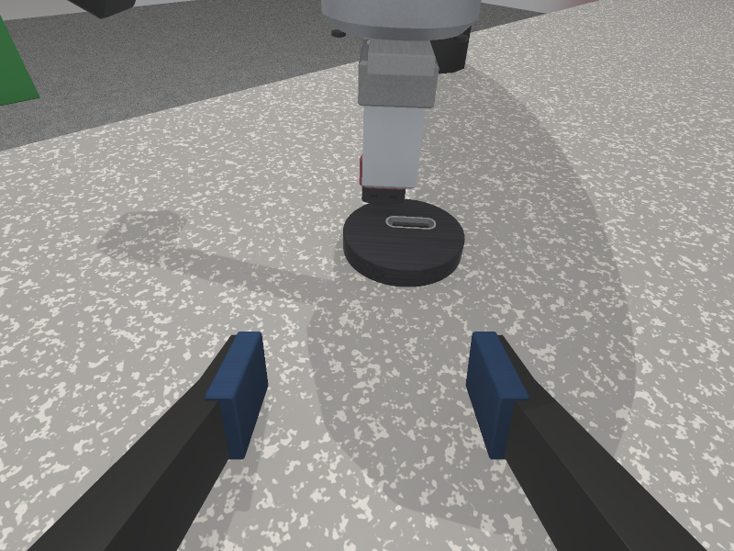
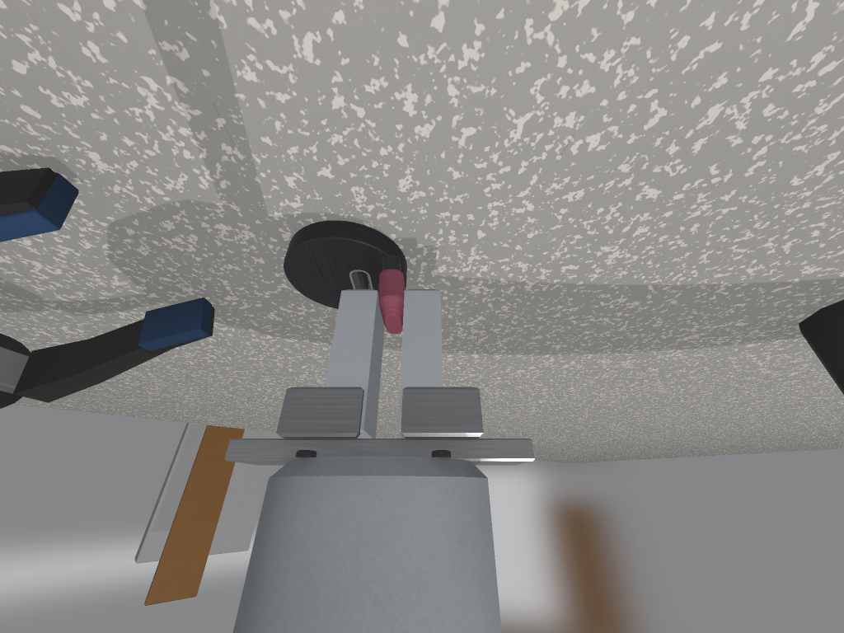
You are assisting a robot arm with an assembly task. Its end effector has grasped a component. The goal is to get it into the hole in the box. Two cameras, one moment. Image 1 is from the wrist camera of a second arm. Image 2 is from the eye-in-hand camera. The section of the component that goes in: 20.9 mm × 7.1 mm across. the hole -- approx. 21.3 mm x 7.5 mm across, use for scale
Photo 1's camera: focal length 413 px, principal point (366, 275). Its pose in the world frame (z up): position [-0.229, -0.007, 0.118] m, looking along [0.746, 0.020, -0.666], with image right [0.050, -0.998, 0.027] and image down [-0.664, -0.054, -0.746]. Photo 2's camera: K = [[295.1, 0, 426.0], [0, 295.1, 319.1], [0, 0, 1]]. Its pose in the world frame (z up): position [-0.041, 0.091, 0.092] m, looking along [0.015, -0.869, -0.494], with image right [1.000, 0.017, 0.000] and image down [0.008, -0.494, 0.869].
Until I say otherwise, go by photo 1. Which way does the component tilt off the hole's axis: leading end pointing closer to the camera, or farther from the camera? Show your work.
If it were straight, the component would be seen about 59° from end-on
It's seen about 62° from end-on
Its rear end leans 62 - 59 = 3° farther from the camera, so its leading end points closer to the camera
Answer: closer
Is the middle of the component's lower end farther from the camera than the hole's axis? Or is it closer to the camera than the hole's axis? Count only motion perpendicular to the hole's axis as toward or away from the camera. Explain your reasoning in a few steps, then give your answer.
Photo 1: leading end at (383, 200), hole at (410, 222)
Photo 2: leading end at (393, 270), hole at (362, 285)
Let g be the gap along the axis, d the offset away from photo 1's camera, and s the offset to the right in photo 1
s ≈ -14.0 mm
In photo 1 it looks 9.3 mm out along the axis: 0.83 g + 0.56 d + 0.02 s = 9.3
In photo 2 it looks 12.0 mm across the axis (right is positive): 0.98 d + 0.19 s = 12.0
Solving: g = 1.4 mm, d = 15.0 mm
Answer: farther
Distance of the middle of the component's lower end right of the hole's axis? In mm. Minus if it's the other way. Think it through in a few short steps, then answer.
Leading end at (383, 200), hole at (410, 222)
Gap along the axis ≈ 1.5 mm
Pushed straight in, it lands at (382, 202)
Its miss has a component of 29.5 px left
Scale that way ≈ 2.1 px/mm
Offset = 29.5 / 2.1 = 14.0 mm
Answer: -14.0
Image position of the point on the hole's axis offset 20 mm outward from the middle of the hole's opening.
(415, 183)
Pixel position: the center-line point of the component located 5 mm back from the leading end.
(383, 190)
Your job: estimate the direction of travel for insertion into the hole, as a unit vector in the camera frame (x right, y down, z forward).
[-0.03, 0.75, 0.67]
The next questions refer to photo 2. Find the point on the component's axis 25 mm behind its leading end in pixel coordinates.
(393, 321)
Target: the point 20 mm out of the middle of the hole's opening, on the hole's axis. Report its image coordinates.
(357, 322)
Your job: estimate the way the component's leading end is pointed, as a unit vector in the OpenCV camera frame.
[-0.06, -0.87, 0.49]
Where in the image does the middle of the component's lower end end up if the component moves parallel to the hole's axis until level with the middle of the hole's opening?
(393, 267)
